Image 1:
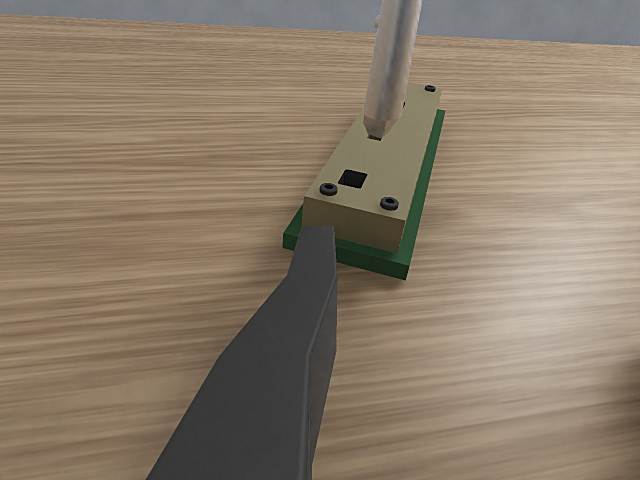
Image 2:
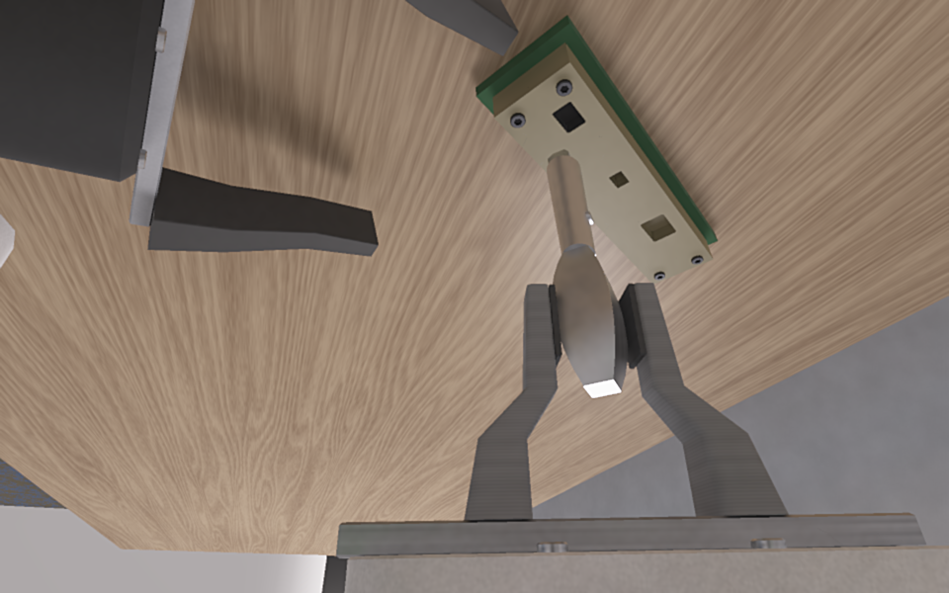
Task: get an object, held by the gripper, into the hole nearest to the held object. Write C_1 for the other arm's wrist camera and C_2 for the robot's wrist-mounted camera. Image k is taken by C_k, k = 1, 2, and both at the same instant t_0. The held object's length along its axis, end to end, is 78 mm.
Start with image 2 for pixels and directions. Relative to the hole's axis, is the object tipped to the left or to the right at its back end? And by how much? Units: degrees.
0 deg

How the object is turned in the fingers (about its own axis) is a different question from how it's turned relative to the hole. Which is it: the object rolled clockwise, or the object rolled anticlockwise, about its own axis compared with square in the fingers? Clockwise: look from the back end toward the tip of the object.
Anticlockwise

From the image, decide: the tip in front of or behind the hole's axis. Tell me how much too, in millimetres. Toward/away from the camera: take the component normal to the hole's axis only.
Behind, 2.1 mm

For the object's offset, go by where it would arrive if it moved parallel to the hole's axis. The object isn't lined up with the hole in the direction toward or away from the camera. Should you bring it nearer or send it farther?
Nearer

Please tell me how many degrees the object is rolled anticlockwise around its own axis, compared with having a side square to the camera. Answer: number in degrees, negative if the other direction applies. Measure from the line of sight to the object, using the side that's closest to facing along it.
11

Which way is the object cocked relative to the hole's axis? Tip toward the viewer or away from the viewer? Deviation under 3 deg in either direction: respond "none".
none

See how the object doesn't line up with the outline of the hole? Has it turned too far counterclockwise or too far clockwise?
clockwise
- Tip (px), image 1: (378, 132)
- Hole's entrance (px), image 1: (352, 178)
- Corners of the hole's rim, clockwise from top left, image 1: (345, 168), (367, 173), (360, 189), (337, 183)
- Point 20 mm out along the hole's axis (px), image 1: (362, 114)
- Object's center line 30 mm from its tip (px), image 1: (399, 16)
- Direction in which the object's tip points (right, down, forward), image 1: [-0.09, 0.80, 0.59]
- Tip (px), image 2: (561, 158)
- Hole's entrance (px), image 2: (569, 117)
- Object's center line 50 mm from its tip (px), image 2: (584, 286)
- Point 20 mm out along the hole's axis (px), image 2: (577, 158)
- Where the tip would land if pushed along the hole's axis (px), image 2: (555, 127)
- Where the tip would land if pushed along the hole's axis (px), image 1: (369, 182)

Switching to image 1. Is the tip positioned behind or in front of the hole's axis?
In front

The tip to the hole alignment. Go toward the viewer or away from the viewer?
Away

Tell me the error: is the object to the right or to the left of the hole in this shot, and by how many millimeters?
To the right, 5.2 millimeters

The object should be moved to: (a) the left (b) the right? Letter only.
a
